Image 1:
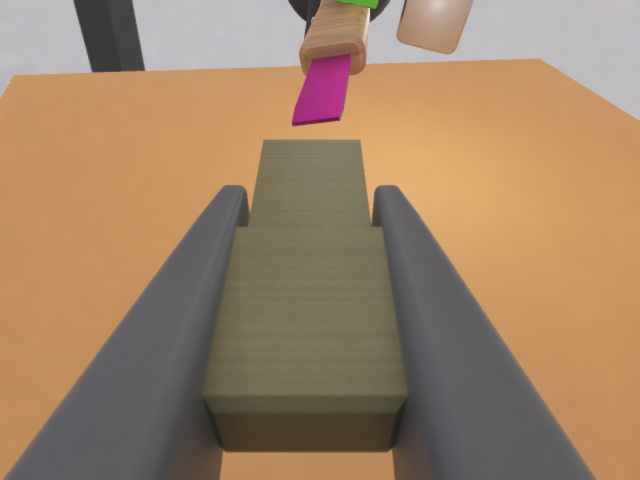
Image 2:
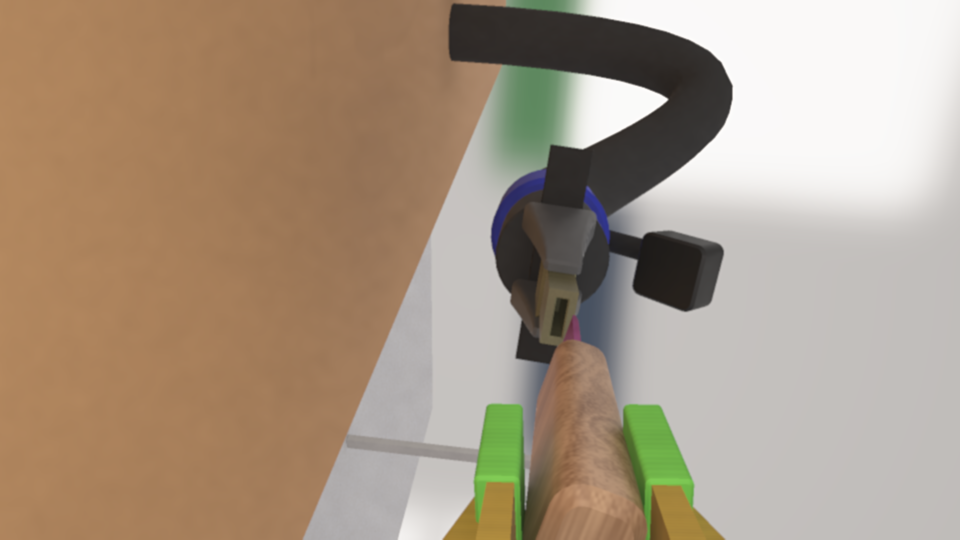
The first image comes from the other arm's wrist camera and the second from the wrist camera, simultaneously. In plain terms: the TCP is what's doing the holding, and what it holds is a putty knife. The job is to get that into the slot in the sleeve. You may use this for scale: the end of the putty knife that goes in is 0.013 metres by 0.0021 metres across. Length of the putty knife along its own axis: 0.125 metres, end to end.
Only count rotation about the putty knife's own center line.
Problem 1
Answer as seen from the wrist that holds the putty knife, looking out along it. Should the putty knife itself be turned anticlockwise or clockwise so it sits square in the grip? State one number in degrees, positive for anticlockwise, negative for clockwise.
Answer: +21
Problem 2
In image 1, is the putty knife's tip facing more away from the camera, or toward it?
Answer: toward
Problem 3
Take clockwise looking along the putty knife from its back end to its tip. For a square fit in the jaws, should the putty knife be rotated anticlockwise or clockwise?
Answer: anticlockwise
